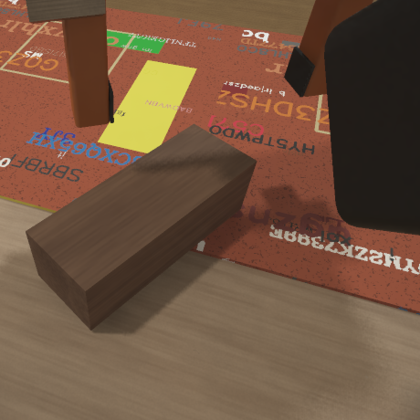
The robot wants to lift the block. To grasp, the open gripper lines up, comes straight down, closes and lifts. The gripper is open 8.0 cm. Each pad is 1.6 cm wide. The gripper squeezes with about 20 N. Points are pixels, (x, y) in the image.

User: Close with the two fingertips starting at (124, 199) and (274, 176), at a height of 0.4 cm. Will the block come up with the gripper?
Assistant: No.
